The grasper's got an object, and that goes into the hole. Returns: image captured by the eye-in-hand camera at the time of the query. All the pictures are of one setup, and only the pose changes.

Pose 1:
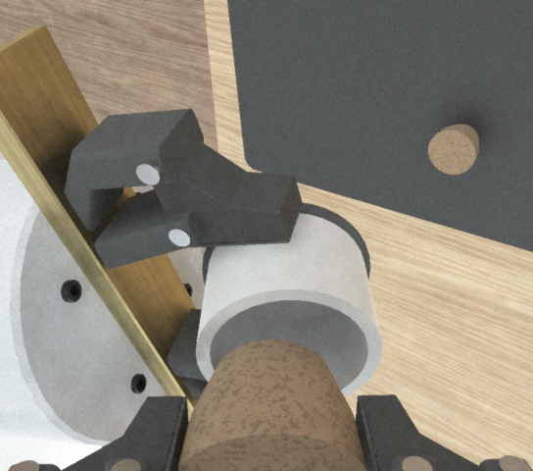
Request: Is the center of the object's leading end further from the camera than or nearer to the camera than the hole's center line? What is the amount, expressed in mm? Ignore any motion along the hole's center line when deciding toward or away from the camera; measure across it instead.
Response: Further, 5.8 mm
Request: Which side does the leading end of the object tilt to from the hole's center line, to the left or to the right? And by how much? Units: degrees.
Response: 0°
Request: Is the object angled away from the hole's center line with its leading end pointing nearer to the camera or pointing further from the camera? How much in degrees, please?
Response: Further, 1°
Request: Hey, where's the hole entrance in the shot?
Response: [289, 356]
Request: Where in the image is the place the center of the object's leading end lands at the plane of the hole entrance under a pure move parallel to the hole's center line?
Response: [272, 375]
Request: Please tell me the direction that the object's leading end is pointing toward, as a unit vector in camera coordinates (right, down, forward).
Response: [-0.03, -0.60, 0.80]
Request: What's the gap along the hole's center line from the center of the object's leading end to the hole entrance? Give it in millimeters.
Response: 0.8 mm

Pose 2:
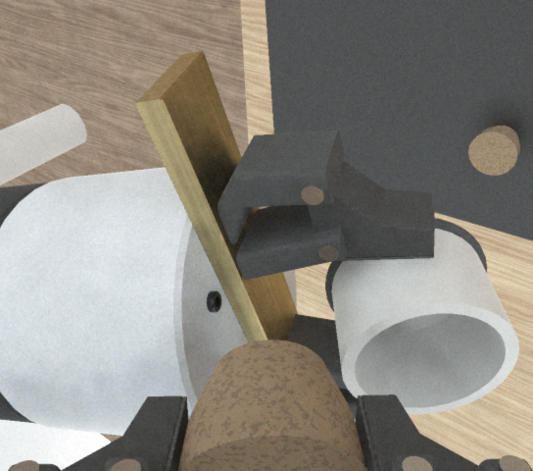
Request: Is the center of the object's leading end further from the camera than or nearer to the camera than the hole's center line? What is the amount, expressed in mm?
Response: Nearer, 6.2 mm
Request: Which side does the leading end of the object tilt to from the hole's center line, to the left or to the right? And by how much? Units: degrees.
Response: Left, 2°
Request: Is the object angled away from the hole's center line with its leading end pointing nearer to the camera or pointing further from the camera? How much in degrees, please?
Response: Further, 1°
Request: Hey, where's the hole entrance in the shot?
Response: [429, 365]
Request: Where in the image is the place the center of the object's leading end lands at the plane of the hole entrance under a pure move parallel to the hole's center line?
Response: [270, 366]
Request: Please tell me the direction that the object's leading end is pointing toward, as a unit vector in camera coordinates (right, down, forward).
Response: [-0.04, -0.61, 0.79]
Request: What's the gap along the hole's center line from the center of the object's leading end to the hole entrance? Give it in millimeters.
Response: 3.1 mm

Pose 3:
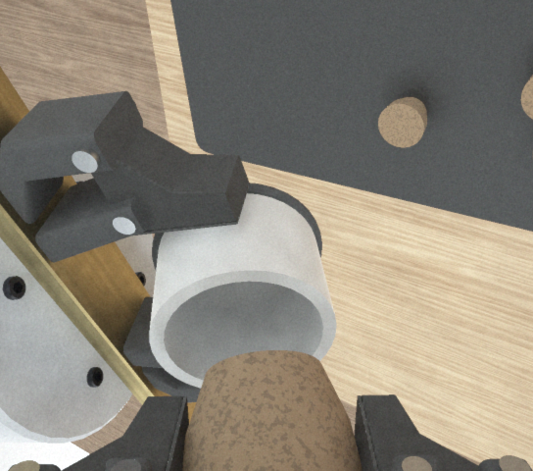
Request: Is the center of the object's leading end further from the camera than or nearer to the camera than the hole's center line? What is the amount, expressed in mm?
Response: Further, 5.9 mm
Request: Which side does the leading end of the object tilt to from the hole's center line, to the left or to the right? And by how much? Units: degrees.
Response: Right, 1°
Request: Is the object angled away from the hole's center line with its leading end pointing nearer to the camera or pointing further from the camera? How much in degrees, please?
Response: Nearer, 15°
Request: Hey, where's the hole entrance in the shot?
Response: [245, 338]
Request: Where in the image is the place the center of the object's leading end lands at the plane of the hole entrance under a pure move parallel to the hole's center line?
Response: [262, 354]
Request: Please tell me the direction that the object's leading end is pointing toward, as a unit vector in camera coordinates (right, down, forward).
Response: [-0.10, -0.82, 0.56]
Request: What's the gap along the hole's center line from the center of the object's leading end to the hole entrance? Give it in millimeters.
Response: 4.7 mm

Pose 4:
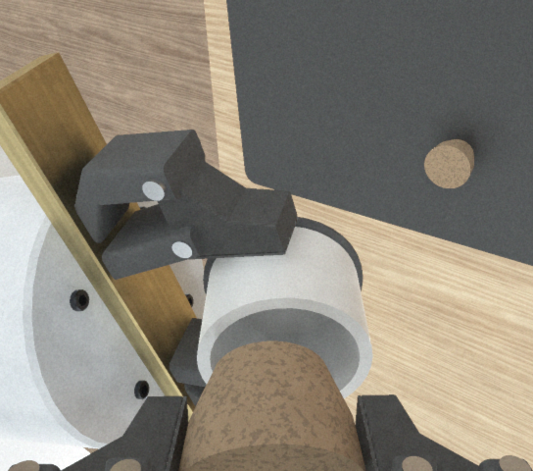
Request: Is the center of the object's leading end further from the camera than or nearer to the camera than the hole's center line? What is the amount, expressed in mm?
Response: Nearer, 0.3 mm
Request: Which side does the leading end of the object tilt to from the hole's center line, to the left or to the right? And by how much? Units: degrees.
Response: Left, 1°
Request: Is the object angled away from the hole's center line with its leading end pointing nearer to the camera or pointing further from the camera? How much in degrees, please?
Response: Nearer, 4°
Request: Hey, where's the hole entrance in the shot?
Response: [285, 362]
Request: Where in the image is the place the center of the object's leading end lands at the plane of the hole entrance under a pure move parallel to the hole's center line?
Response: [270, 361]
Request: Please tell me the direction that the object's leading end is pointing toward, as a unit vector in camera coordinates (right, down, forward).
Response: [-0.04, -0.65, 0.76]
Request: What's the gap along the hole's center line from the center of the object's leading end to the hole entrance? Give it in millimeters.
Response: 4.1 mm
